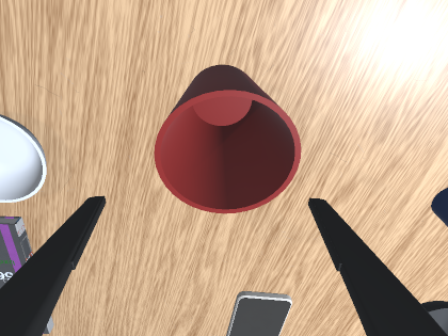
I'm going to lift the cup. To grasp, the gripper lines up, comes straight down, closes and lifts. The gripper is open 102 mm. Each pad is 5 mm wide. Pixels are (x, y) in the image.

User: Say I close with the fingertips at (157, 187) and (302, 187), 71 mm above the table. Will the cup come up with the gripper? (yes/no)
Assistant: no
